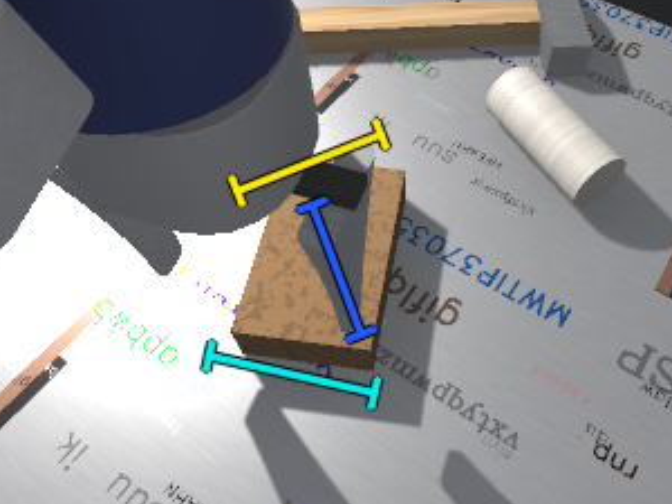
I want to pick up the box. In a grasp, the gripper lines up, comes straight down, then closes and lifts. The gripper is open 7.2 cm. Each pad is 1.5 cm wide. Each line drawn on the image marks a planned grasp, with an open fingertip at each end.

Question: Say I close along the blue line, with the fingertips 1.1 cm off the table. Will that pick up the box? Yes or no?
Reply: No
